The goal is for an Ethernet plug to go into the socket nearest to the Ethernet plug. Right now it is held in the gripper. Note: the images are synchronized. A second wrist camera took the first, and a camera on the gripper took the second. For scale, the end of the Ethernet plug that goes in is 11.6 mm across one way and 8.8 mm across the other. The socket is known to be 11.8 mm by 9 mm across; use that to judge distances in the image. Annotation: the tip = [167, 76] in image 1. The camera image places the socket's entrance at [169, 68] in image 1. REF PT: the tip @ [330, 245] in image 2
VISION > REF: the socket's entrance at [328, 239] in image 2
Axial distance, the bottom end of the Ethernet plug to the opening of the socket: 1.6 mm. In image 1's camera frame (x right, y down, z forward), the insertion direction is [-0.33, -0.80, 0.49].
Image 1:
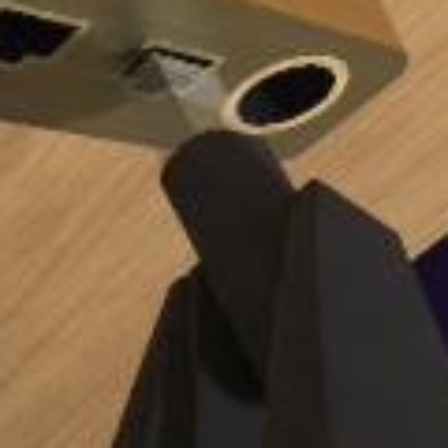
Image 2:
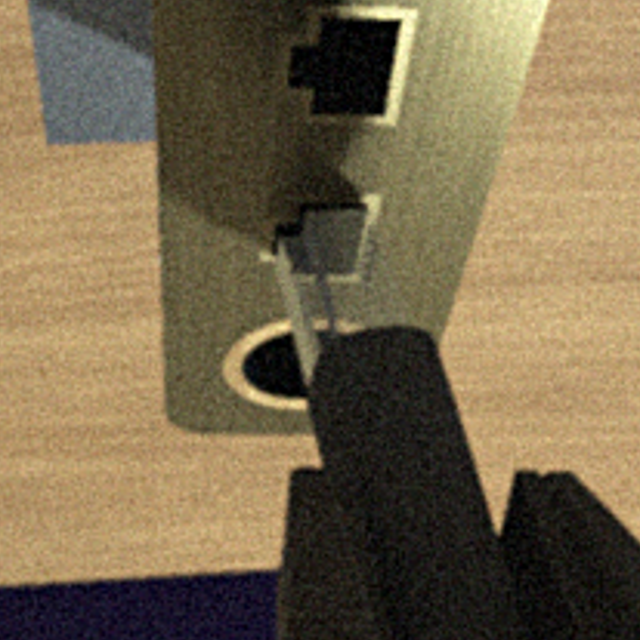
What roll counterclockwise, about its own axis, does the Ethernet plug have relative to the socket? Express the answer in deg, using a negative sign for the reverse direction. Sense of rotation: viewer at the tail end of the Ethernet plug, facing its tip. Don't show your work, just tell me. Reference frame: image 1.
-1.8
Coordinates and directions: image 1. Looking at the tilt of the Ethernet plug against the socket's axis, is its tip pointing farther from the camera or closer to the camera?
Farther
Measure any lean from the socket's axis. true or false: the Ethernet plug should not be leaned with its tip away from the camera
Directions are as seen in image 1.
true
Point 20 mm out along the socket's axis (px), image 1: [216, 194]
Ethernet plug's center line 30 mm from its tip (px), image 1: [265, 253]
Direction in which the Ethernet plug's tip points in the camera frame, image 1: [-0.43, -0.71, 0.56]
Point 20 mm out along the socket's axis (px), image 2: [346, 407]
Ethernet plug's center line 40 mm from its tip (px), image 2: [437, 616]
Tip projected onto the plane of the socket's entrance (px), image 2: [329, 233]
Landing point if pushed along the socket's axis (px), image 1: [163, 66]
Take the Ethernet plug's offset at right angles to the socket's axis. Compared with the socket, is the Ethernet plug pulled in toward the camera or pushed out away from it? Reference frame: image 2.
Pulled in
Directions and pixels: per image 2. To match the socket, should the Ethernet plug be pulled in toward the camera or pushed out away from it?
Pushed out
